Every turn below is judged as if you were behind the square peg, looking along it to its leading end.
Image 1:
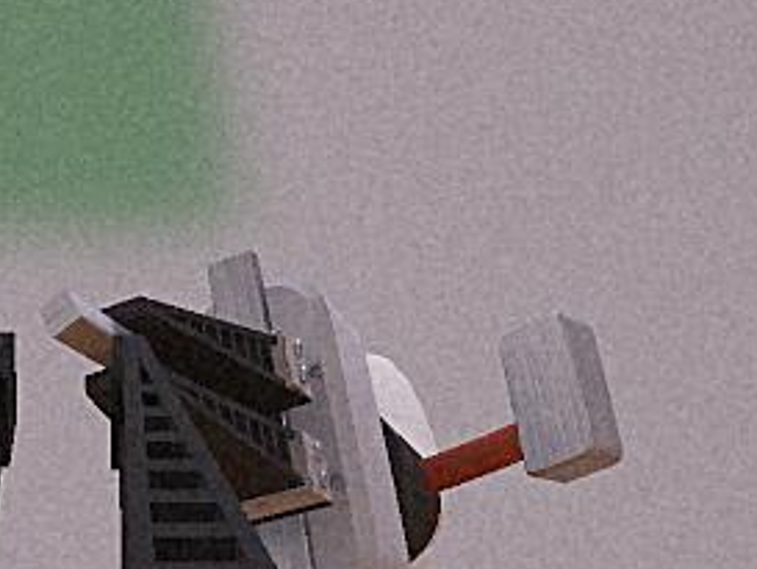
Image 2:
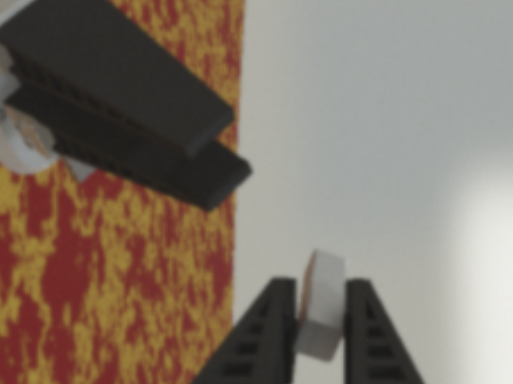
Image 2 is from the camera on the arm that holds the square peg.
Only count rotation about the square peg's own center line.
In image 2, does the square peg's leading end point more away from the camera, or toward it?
away

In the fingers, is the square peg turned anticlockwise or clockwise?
clockwise

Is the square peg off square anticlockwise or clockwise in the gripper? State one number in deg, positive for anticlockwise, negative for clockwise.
-20
